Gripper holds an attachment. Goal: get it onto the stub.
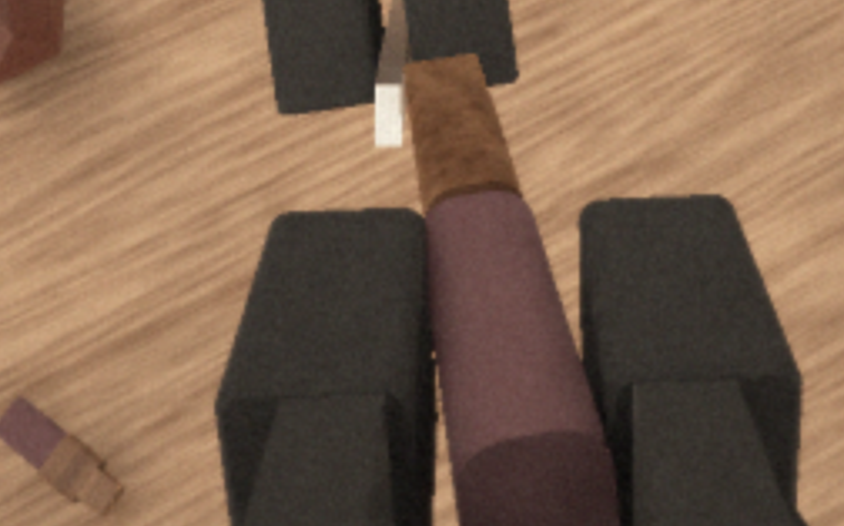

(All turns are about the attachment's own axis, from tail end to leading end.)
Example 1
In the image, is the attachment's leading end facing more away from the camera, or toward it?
Away
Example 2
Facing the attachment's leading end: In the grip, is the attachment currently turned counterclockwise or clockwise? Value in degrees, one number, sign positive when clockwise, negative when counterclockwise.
4
